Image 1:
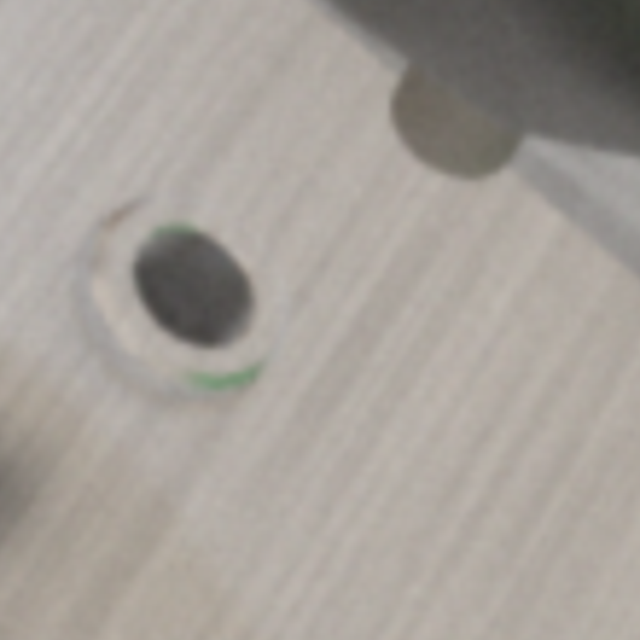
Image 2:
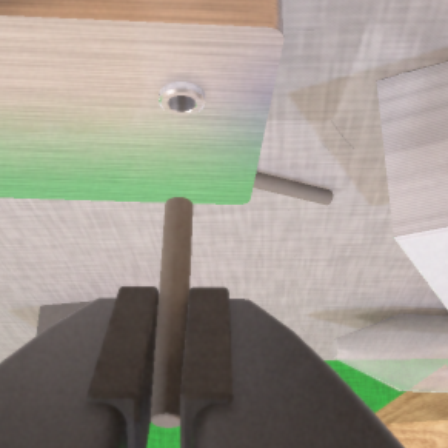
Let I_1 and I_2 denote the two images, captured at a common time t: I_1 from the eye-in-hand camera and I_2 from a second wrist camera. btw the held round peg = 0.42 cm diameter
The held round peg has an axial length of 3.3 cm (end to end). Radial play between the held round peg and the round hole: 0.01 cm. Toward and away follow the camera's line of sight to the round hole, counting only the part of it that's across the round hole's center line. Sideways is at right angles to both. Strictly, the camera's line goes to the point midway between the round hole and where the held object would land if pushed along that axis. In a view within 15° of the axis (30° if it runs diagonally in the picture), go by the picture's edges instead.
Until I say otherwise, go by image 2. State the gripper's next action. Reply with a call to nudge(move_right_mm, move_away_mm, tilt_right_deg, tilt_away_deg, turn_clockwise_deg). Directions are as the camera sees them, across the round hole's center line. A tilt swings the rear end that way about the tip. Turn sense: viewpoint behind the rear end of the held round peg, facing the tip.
nudge(-0.1, -1.1, 1, 11, 0)

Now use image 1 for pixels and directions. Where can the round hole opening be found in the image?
[196, 286]

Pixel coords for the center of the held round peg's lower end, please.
[452, 124]

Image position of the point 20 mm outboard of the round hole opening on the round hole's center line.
[467, 66]

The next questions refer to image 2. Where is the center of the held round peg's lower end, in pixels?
[179, 204]

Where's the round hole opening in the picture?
[182, 104]

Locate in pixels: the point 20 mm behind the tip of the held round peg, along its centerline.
[172, 325]

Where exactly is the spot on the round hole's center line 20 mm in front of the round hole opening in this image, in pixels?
[178, 219]

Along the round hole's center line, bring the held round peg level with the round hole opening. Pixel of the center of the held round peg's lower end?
[182, 108]

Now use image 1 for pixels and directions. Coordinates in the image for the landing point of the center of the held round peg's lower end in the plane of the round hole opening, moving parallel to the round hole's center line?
[224, 306]

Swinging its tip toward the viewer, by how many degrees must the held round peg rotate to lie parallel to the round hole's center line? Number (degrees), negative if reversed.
3

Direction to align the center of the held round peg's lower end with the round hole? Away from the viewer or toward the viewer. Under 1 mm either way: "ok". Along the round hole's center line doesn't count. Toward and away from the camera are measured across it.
ok
